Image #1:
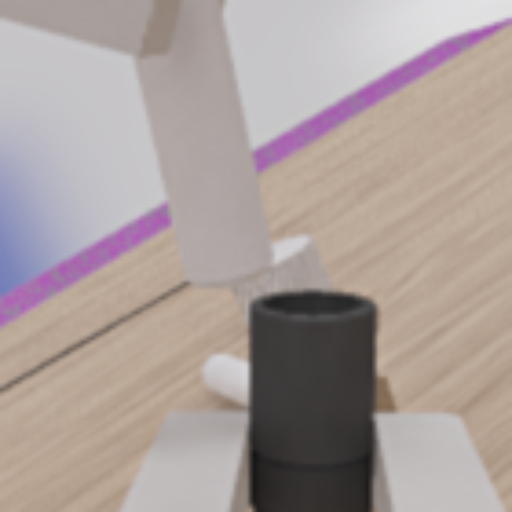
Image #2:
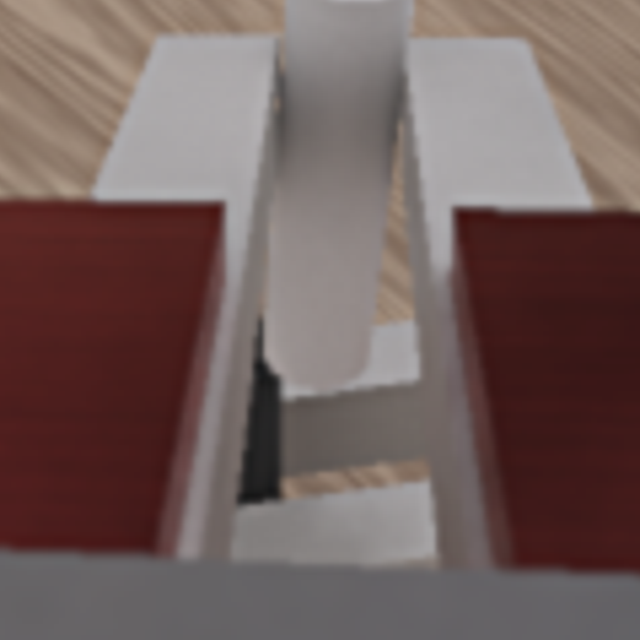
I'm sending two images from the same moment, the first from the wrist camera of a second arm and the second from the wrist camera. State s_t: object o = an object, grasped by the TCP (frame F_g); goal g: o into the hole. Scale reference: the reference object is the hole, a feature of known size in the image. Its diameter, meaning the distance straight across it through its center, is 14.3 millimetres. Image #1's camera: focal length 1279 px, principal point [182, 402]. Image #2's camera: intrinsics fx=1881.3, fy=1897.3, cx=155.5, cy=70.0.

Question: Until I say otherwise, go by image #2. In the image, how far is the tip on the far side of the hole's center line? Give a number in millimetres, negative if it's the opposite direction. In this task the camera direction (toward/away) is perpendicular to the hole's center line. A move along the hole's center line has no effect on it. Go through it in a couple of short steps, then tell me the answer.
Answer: Image #2: tip at [315, 354], hole at [205, 347]
Image #1: tip at [232, 277], hole at [312, 303]
Let g be the gap along the axis, d the offset away from image #2's camera, and s the offset to the right in image #2
s ≈ 12.5 mm
In image #2 it looks -1.1 mm out along the axis: 0.79 g + 0.61 d - 0.02 s = -1.1
In image #1 it looks -10.5 mm across the axis (right is positive): 1.0 d - 0.1 s = -10.5
Solving: g = 6.1 mm, d = -9.2 mm
So: -9.2
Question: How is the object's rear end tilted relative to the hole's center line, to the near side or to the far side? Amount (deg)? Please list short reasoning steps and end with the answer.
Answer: If it were straight, the object would be seen about 52° from end-on
It's seen about 41° from end-on
Its rear end leans 52 - 41 = 11° to the near side, so its tip points to the far side
So: near side, 11°
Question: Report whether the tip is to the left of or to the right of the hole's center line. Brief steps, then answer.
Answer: Tip at [315, 354], hole at [205, 347]
Gap along the axis ≈ 6.1 mm
Pushed straight in, it lands at [315, 398]
Its miss has a component of 109.2 px right
Scale that way ≈ 8.73 px/mm
Offset = 109.2 / 8.73 = 12.5 mm
So: right
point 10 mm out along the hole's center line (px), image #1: [313, 232]
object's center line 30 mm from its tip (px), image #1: [179, 45]
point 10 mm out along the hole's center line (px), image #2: [203, 276]
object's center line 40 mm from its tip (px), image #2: [342, 82]
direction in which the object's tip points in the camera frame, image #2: [-0.01, 0.75, 0.66]
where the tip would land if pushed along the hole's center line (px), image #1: [232, 323]
